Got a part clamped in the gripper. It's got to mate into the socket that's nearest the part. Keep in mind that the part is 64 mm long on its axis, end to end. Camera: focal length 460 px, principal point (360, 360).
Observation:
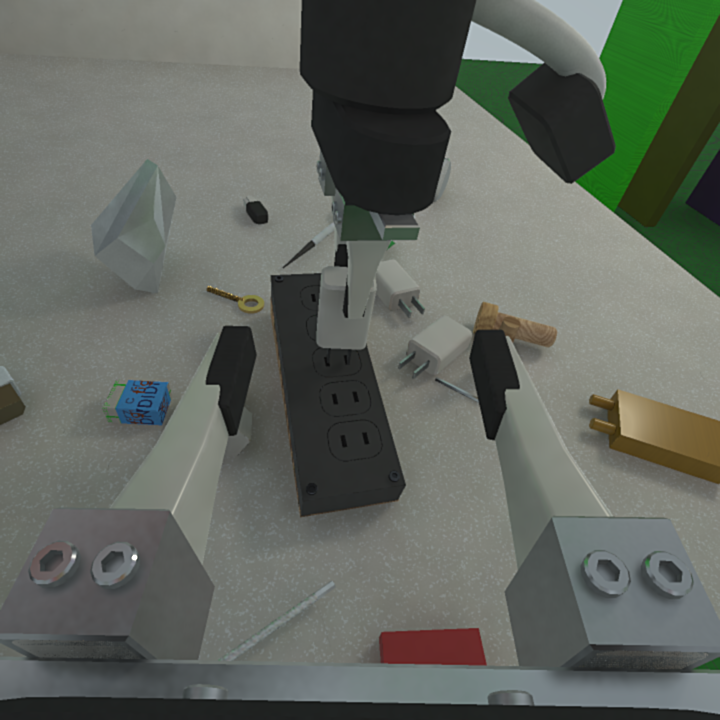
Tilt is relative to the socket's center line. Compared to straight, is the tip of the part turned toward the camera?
Yes

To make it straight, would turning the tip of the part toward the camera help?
No

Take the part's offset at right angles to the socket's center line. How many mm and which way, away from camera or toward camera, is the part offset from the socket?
1.7 mm toward the camera.

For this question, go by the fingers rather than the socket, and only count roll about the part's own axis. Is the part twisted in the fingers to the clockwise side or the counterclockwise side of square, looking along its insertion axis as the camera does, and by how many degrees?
the clockwise side, 10 degrees

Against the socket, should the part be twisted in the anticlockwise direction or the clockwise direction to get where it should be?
anticlockwise

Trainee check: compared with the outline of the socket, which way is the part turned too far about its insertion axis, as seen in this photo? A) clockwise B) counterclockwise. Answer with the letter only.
A

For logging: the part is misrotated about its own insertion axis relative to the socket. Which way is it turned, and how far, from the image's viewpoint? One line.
clockwise 10 degrees
